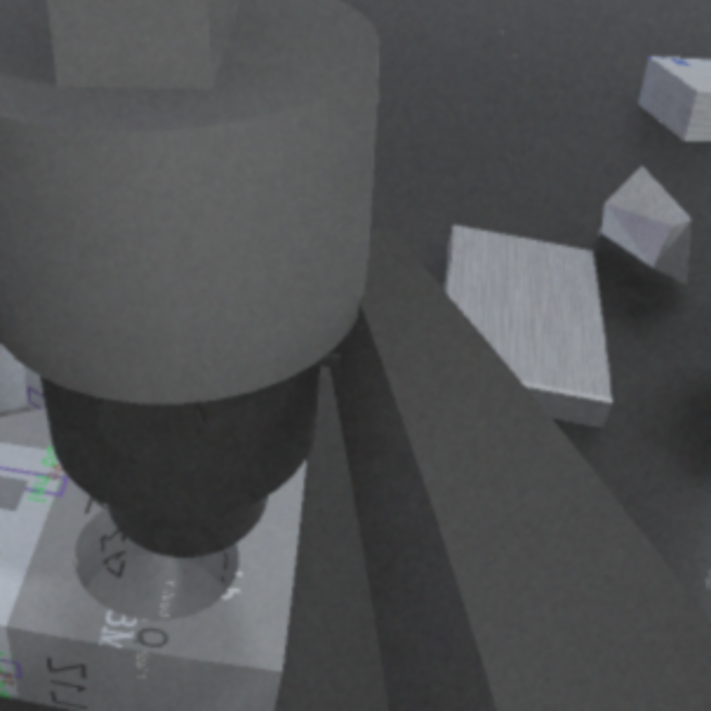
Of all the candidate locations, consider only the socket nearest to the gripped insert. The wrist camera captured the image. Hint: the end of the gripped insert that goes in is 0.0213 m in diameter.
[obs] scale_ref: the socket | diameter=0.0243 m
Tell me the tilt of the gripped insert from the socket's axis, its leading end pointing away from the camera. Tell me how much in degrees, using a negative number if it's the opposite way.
1
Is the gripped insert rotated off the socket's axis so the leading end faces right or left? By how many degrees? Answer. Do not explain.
4 deg right
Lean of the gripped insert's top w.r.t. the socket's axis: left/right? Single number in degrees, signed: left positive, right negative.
4
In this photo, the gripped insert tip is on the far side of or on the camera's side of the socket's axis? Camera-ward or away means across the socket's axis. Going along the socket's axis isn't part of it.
Camera's side
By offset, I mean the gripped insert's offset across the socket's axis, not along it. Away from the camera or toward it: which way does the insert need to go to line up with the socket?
away
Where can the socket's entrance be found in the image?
[156, 555]
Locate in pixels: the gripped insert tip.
[187, 498]
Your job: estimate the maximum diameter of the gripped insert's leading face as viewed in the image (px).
152
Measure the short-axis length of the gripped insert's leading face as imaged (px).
111
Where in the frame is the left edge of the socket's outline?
[74, 551]
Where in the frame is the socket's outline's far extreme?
[159, 496]
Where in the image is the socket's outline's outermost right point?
[239, 557]
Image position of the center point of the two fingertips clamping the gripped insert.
[163, 268]
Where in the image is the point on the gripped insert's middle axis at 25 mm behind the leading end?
[179, 351]
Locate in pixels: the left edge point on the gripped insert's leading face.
[111, 499]
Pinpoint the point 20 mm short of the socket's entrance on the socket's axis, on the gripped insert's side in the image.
[158, 457]
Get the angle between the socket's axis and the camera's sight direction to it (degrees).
40
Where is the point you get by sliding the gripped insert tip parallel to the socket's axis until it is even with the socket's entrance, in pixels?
[183, 576]
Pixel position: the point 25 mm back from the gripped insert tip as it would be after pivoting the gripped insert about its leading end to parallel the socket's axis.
[195, 348]
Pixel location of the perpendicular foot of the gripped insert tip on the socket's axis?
[158, 477]
